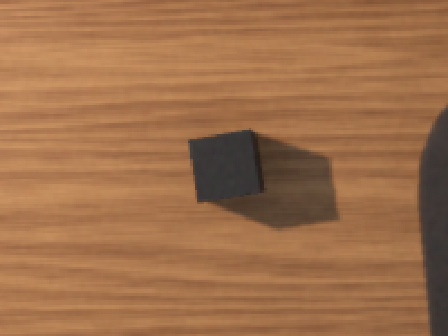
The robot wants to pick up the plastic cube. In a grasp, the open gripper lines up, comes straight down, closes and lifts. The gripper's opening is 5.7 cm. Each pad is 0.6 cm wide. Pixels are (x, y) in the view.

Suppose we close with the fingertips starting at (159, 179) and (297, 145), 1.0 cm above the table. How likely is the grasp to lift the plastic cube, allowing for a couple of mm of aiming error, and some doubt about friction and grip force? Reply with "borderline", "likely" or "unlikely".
likely
